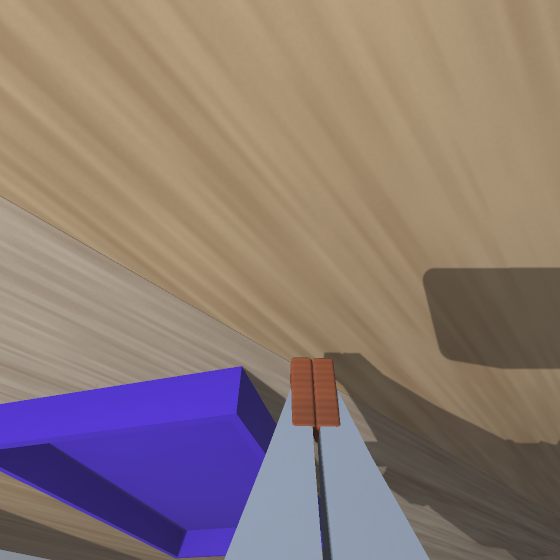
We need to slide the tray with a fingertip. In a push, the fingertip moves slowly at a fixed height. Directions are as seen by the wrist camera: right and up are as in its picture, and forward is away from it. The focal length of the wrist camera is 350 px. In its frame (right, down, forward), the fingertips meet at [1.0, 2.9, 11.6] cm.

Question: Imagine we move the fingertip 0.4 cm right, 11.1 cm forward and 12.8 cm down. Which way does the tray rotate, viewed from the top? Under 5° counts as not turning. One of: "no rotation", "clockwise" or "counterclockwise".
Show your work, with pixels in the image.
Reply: The push goes from [311, 366] to [302, 521].
In the image, it goes mostly down.
The center of mass is at [199, 484]. Projected to the push's height, it's at [196, 500].
The push's line passes right of the center of mass.
Pushing down, right of the center of mass, turns it clockwise.
Answer: clockwise

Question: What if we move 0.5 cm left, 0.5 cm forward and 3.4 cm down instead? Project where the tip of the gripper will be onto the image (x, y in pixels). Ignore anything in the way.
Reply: [296, 461]
